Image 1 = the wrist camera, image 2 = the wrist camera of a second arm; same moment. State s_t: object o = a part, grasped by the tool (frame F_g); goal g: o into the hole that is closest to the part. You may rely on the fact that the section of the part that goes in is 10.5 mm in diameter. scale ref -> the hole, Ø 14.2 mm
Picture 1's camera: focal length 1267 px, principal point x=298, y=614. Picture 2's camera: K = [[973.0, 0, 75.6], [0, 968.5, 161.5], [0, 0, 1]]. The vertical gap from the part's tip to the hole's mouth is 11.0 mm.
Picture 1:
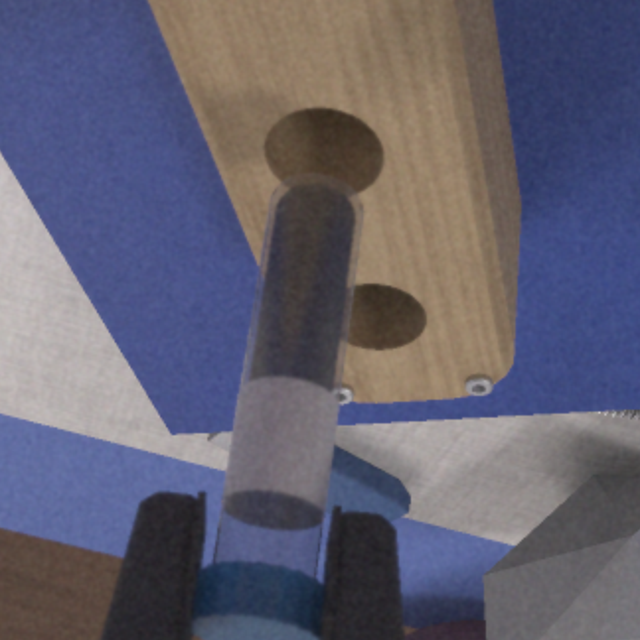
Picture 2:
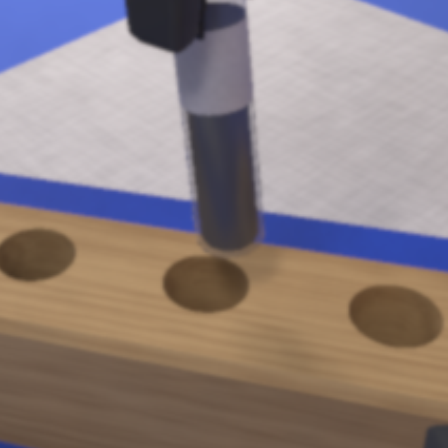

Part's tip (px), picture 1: x=317, y=200
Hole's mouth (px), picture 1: x=324, y=155
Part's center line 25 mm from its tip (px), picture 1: x=288, y=403
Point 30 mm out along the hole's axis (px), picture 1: x=295, y=362
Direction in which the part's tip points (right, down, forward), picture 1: [0.13, -0.95, 0.30]
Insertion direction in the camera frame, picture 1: [0.11, -0.90, 0.43]
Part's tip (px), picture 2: x=230, y=240
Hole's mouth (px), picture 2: x=205, y=283
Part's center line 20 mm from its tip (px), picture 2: x=219, y=127
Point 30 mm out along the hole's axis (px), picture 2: x=209, y=129
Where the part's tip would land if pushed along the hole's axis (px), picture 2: x=228, y=292
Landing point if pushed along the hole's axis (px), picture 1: x=327, y=127
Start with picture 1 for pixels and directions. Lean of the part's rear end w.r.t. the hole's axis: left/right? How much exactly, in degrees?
0.3° left
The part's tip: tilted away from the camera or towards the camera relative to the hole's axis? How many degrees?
7.9° towards
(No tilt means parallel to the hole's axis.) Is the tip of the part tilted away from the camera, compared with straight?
No
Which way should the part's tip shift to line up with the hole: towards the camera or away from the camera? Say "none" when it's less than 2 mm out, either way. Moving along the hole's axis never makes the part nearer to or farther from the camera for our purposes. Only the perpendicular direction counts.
Away
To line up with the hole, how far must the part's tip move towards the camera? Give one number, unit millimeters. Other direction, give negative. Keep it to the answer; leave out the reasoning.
-4
